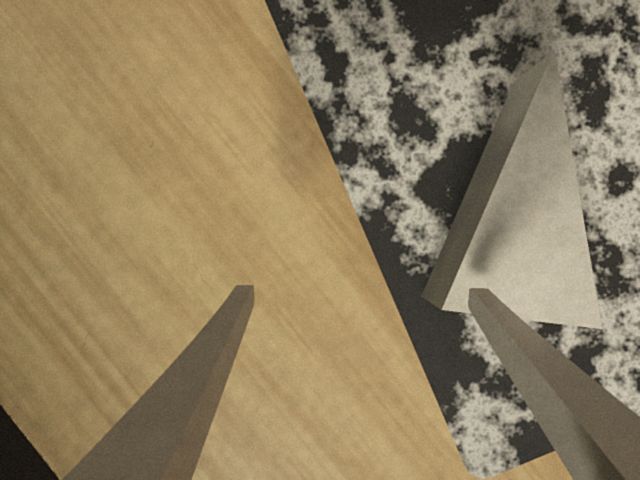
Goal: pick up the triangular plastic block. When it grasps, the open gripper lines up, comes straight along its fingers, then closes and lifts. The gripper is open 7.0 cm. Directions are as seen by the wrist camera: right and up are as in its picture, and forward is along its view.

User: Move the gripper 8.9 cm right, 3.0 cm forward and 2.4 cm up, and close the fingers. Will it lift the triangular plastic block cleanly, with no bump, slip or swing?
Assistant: No
